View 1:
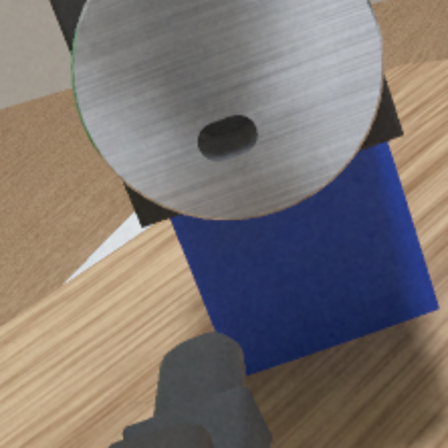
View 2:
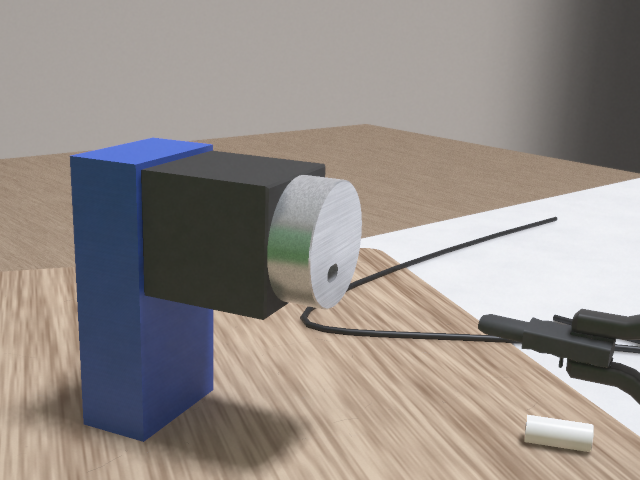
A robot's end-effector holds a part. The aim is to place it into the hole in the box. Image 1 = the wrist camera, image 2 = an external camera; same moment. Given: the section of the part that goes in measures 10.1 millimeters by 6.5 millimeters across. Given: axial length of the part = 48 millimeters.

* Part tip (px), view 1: [202, 352]
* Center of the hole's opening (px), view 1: [227, 138]
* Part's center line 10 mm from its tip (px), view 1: [200, 396]
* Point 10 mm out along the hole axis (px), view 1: [229, 153]
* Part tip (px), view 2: [480, 322]
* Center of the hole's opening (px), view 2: [332, 273]
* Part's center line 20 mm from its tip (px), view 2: [532, 333]
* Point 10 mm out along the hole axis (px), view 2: [354, 277]
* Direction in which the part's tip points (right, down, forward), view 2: [-0.88, -0.18, 0.44]
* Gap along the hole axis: 66 mm
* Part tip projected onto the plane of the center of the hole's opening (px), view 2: [324, 293]
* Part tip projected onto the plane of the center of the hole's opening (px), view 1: [198, 185]
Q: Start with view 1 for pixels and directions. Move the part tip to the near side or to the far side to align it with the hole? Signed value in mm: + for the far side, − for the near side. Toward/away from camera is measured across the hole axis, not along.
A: -8
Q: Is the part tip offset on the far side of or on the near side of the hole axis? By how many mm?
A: 8 mm to the far side
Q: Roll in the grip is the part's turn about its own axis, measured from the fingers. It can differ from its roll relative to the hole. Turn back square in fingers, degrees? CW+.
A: +6.0°
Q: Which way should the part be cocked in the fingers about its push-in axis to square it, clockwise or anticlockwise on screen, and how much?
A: clockwise, 6.0°
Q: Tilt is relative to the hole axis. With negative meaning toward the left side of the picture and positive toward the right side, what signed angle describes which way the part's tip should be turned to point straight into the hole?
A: -2.6°
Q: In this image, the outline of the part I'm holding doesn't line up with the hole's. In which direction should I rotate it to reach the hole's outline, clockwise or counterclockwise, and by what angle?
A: Clockwise, 3.9°.
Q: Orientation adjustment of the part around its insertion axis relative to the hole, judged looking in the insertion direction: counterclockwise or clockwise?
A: clockwise
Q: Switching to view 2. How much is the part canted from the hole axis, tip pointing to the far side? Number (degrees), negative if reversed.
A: 2.5
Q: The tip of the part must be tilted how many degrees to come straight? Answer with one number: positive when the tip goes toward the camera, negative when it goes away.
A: +2.5°
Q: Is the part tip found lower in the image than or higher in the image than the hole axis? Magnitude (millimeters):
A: 9 mm lower
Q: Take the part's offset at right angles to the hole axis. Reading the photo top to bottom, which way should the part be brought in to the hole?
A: Toward the top
